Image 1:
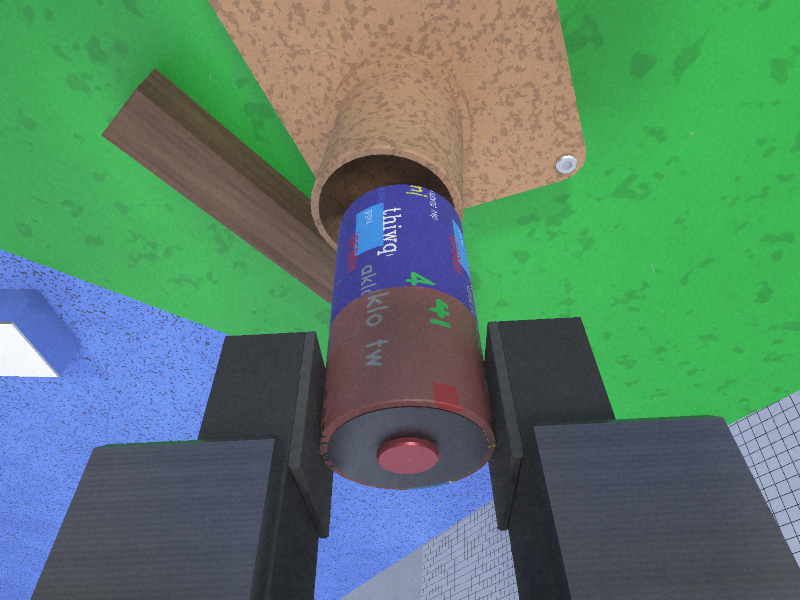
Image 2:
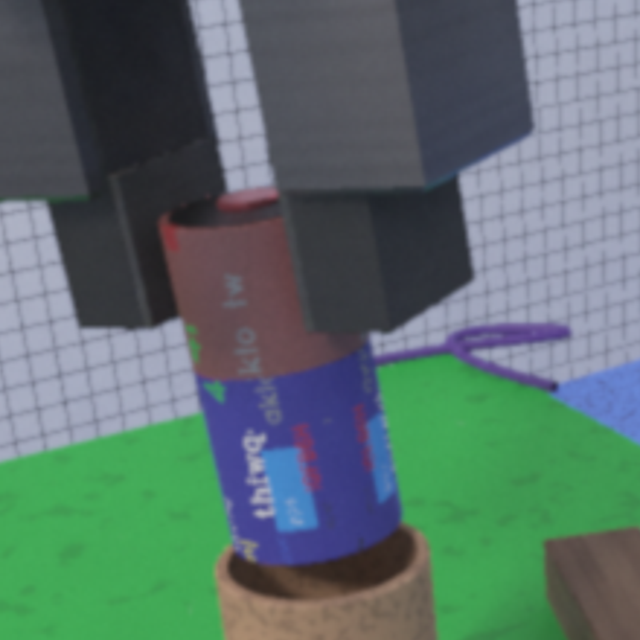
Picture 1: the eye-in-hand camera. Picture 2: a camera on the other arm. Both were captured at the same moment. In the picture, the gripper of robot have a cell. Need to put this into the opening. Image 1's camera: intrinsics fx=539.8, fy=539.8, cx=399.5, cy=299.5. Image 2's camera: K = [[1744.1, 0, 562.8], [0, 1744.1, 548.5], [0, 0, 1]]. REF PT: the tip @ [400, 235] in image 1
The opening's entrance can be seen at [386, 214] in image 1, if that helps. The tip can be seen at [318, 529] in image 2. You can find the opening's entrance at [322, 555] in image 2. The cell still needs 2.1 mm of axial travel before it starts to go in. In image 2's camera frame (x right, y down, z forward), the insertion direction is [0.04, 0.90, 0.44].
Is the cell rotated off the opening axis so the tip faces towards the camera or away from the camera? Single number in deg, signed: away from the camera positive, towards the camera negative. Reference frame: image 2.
-3.0
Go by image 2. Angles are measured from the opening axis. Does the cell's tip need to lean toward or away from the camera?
It needs to lean away from the camera.
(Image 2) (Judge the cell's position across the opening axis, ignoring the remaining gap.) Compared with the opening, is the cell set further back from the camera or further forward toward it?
Further back
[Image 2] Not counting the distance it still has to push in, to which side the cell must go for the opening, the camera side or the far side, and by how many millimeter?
To the camera side, 5 mm.
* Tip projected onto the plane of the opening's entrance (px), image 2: [320, 542]
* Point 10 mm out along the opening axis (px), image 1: [381, 246]
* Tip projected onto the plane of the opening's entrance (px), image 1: [401, 229]
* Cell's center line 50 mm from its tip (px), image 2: [251, 204]
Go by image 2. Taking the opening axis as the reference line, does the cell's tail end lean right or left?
Left
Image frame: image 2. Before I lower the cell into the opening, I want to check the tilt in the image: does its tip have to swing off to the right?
No
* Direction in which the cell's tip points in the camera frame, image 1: [-0.02, -0.71, 0.70]
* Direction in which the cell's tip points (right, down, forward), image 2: [0.13, 0.90, 0.41]
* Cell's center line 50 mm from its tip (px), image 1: [407, 451]
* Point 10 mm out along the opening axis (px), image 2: [315, 494]
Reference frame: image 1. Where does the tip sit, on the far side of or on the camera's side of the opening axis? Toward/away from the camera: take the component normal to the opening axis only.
Far side
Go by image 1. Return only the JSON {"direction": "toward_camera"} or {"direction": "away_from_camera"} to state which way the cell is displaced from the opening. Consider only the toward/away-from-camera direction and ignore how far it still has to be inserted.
{"direction": "away_from_camera"}
